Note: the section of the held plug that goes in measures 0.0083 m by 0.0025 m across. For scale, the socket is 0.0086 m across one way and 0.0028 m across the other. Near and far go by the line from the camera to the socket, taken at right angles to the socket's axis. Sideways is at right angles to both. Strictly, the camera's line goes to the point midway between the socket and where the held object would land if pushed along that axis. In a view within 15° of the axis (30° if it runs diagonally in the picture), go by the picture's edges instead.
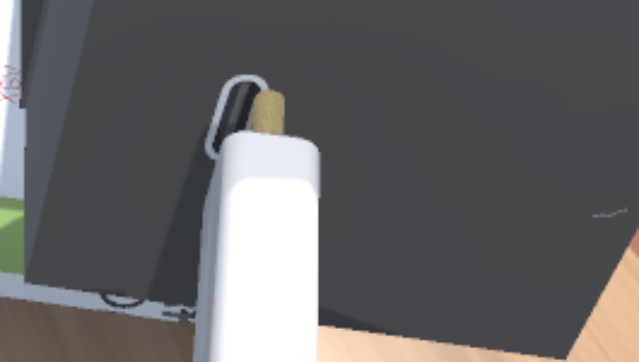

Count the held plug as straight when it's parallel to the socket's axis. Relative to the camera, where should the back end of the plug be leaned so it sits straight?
Toward the camera
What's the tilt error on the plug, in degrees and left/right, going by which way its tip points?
8° right
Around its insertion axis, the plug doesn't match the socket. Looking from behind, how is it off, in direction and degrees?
Counter-clockwise by 4°
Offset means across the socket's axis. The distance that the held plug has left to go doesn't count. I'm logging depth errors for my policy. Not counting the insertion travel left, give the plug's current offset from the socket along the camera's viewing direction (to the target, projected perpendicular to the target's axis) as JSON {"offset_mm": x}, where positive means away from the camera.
{"offset_mm": -1.7}
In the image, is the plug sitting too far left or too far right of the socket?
Right
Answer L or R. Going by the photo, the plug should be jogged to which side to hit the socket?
L
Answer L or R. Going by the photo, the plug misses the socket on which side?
R
